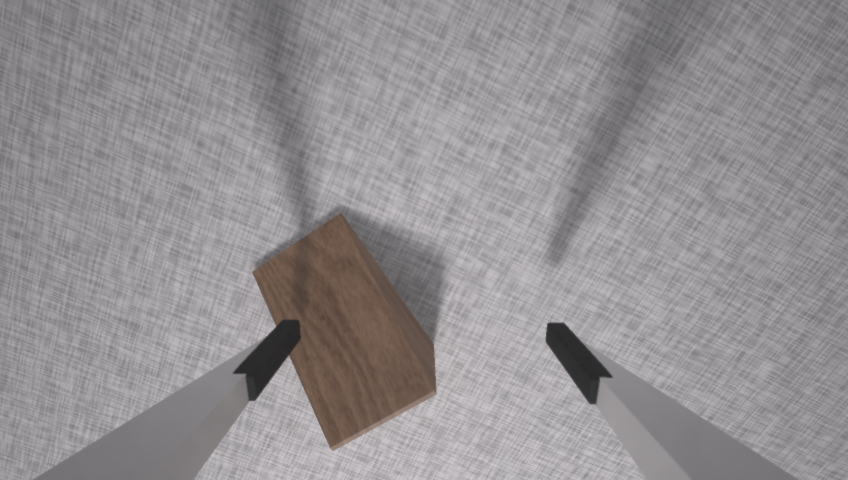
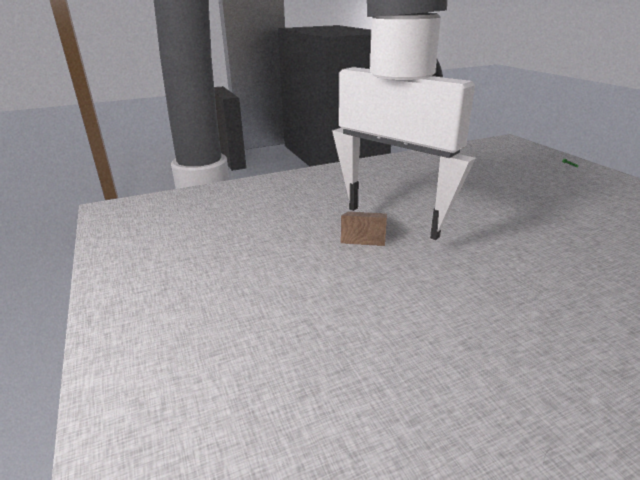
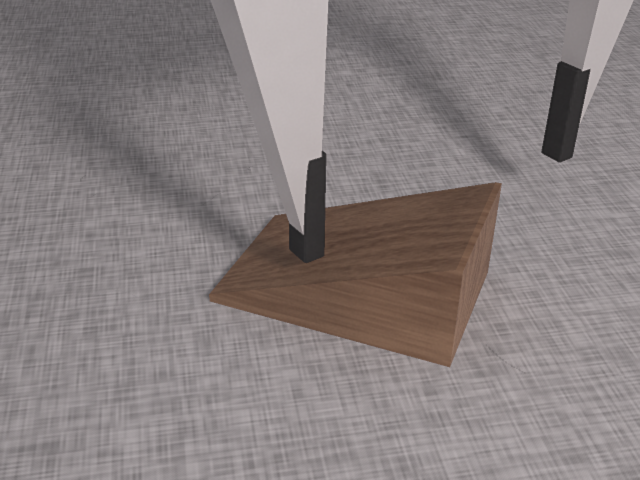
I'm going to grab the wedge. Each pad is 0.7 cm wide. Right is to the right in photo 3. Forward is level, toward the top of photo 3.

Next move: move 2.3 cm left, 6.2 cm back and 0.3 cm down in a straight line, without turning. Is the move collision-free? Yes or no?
Yes
